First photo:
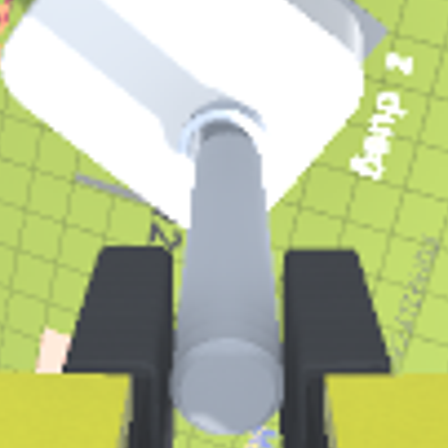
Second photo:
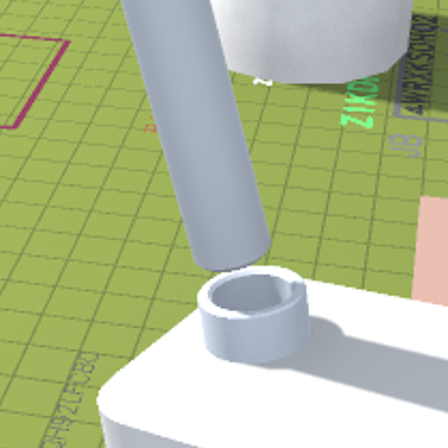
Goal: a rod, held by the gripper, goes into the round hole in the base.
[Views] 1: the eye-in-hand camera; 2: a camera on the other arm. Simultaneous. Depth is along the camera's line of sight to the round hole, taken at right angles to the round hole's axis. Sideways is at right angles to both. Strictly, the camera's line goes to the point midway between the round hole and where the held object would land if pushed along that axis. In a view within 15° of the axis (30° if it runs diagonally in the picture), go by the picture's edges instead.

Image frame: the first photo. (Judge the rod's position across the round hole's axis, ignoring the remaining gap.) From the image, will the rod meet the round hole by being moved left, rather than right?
Yes
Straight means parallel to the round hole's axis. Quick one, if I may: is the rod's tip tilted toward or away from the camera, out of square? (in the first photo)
Away
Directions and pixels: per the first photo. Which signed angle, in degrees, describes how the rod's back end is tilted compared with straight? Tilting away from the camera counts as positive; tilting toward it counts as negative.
-3°
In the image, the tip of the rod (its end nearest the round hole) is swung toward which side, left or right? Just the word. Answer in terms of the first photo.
left
